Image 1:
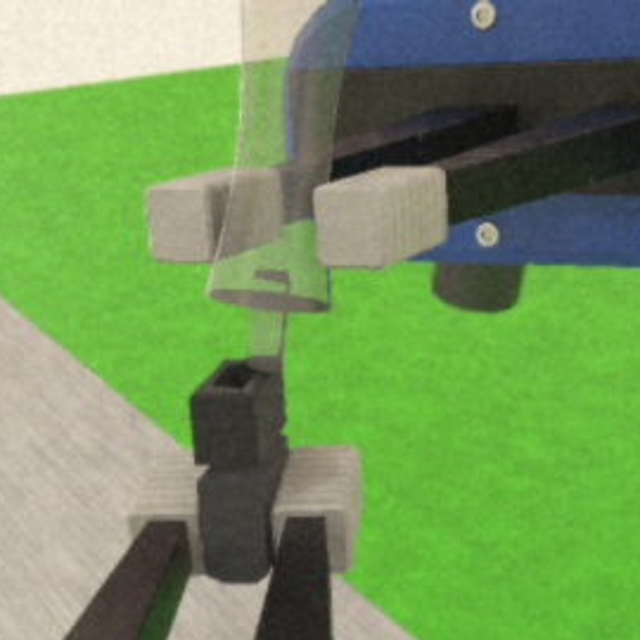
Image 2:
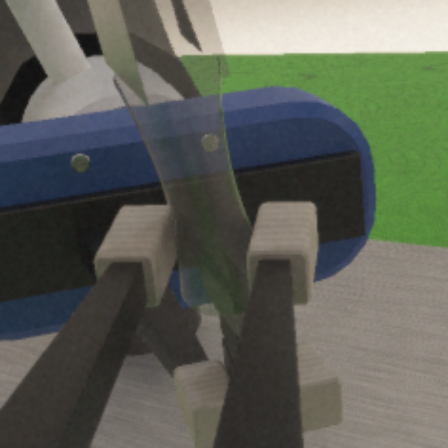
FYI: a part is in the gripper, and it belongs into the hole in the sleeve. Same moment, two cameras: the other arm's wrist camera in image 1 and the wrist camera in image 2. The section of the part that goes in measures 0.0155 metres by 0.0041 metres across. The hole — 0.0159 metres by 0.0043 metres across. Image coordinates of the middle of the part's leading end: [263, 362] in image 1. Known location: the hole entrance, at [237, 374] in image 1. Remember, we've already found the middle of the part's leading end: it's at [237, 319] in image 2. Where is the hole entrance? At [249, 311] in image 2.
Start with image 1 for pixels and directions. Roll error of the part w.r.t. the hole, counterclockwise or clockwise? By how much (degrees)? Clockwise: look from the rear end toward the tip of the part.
counterclockwise, 10 degrees
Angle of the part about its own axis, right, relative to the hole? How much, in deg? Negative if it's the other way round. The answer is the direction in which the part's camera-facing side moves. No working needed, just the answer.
10
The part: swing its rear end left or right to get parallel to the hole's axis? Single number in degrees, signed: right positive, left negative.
-10
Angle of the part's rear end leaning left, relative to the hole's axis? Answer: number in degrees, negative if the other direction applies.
-10
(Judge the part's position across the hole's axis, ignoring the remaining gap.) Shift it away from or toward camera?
Toward
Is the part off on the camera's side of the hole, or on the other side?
the other side
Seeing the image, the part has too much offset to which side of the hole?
The right
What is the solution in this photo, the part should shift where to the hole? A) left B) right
A
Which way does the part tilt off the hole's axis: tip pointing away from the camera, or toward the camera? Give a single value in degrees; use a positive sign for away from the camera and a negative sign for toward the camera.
-2
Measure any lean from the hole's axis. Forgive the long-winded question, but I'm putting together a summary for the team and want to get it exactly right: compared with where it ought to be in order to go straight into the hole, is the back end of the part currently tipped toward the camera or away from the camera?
Away
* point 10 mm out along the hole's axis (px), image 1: [230, 290]
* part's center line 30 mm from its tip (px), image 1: [288, 104]
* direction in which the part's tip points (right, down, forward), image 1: [-0.12, 0.95, 0.30]
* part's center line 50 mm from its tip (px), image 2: [159, 45]
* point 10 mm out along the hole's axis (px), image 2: [244, 259]
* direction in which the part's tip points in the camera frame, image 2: [0.18, 0.79, 0.59]
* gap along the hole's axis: 0.7 mm
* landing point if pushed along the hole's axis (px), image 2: [237, 322]
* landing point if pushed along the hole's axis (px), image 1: [263, 368]
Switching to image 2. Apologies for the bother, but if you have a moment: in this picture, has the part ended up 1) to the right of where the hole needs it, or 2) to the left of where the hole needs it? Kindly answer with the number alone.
2
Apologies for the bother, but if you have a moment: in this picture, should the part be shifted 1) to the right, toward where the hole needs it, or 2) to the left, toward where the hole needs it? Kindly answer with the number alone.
1
